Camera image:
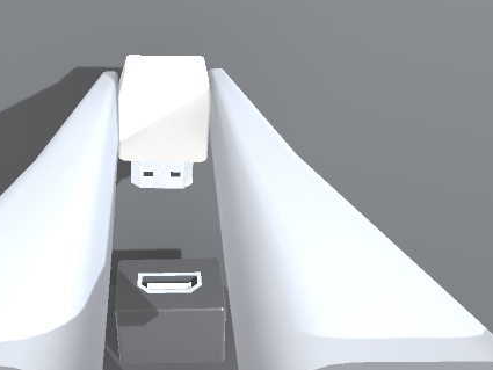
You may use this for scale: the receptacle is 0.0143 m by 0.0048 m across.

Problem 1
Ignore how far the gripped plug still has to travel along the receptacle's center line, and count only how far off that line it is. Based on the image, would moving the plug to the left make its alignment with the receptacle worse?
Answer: Yes
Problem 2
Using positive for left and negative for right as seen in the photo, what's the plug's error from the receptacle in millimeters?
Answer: +1.1 mm
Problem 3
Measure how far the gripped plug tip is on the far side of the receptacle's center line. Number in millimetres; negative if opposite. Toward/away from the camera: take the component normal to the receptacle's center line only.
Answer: 0.0
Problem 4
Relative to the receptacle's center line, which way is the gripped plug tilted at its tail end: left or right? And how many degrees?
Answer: right, 3°
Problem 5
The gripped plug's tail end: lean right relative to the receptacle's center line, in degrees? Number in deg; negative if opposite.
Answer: 3
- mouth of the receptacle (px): (169, 282)
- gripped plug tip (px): (161, 182)
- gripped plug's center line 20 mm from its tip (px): (163, 109)
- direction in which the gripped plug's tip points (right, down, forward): [-0.01, 0.86, 0.52]
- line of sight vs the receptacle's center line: 44°
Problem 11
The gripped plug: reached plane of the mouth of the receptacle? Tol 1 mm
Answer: no
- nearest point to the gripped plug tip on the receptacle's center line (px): (166, 182)
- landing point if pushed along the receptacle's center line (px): (165, 282)
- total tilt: 3°
